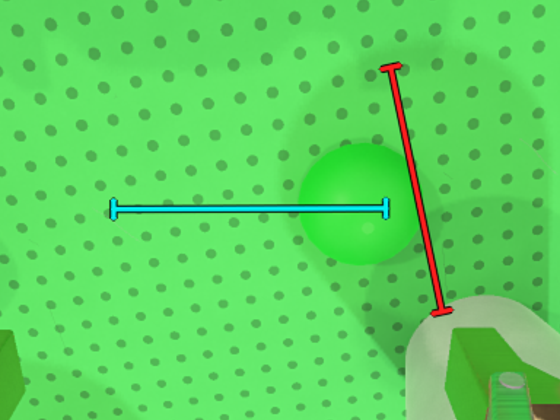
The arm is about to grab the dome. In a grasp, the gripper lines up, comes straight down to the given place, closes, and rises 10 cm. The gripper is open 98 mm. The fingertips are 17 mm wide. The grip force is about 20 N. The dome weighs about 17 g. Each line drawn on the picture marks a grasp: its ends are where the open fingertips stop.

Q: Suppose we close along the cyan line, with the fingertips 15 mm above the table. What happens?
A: A finger hits the dome on the way in.
